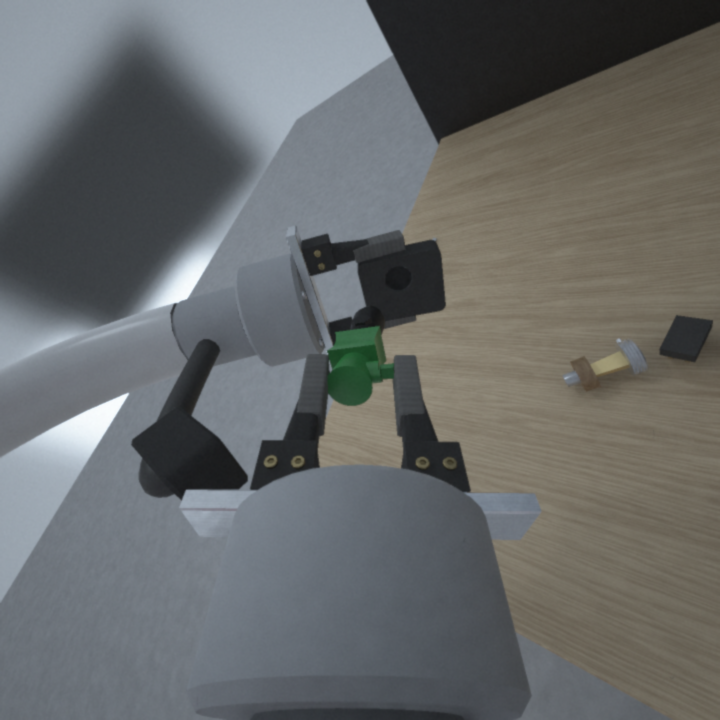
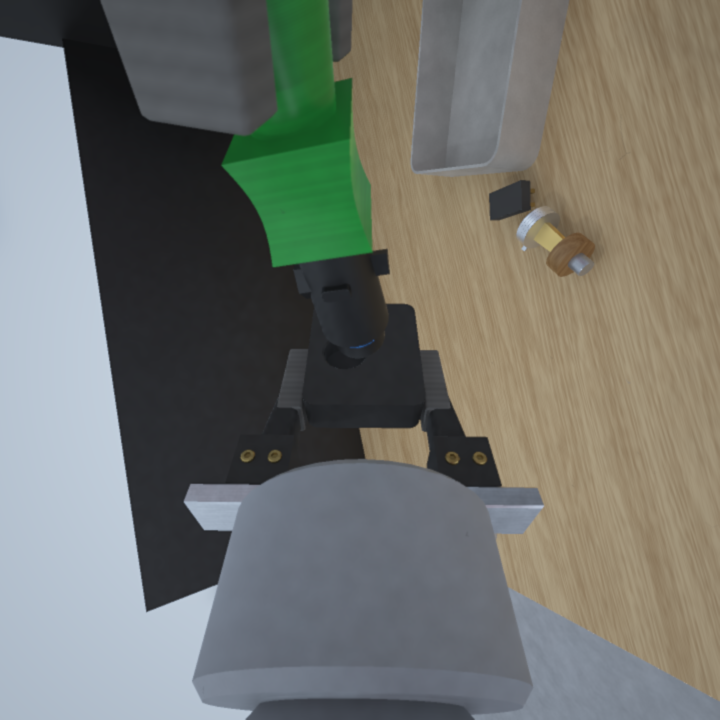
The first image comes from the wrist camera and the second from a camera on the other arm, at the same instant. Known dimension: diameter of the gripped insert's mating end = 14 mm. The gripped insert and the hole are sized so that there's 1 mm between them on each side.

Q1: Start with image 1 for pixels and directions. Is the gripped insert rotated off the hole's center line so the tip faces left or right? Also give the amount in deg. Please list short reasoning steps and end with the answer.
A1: Tip at [370, 316]
50 mm back along its center line: [357, 358]
If it were straight, that would be at [371, 373]
The difference has a component of 12.0 px left
At about 2.19 px/mm, that's 12.0 / 2.19 = 5.5 mm
Its back end leans asin(5.5 / 50) = 6° that way, so its tip points right
=> 6 degrees right
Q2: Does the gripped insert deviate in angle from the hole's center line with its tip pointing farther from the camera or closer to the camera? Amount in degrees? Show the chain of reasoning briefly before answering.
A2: Tip at [370, 316]
50 mm back along its center line: [357, 358]
If it were straight, that would be at [371, 373]
The difference has a component of 14.5 px closer to the camera
At about 1.7 px/mm, that's 14.5 / 1.7 = 8.5 mm
Its back end leans asin(8.5 / 50) = 10° that way, so its tip points farther from the camera
=> 10 degrees farther
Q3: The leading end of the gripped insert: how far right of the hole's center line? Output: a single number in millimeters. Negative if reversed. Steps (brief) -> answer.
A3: Tip at [370, 316], hole at [398, 279]
Gap along the axis ≈ 27.5 mm
Pushed straight in, it lands at [370, 293]
Its miss has a component of 29.3 px left
Scale that way ≈ 1.61 px/mm
Offset = 29.3 / 1.61 = 18.2 mm
=> -18.2
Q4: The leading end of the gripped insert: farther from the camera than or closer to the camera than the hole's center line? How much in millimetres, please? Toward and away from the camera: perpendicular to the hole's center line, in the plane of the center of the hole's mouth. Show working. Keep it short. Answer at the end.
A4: Image 1: tip at [370, 316], hole at [398, 279]
Image 2: tip at [360, 338], hole at [345, 351]
Let g be the gap along the axis, d the offset away from image 1's camera, and s the offset to the right in image 1
s ≈ -18.2 mm
In image 1 it looks 17.9 mm out along the axis: 0.44 g + 0.89 d + 0.08 s = 17.9
In image 2 it looks 3.3 mm out along the axis: 0.65 g - 0.14 d + 0.74 s = 3.3
Solving: g = 27.5 mm, d = 8.1 mm
=> 8.1 mm farther
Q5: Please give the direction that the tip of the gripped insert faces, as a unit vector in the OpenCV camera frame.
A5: [0.14, -0.48, 0.86]
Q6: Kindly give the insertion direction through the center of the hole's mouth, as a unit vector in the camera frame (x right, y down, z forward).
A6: [0.02, -0.62, 0.78]
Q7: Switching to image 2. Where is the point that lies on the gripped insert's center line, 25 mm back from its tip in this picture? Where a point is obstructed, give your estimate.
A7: [340, 272]
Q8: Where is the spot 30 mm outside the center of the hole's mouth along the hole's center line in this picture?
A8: [341, 288]
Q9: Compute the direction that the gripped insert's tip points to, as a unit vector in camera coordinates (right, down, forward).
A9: [0.19, 0.55, 0.81]
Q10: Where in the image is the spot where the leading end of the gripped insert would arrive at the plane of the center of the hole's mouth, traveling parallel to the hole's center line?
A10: [360, 393]
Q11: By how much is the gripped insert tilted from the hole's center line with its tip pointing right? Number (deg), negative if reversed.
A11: 11
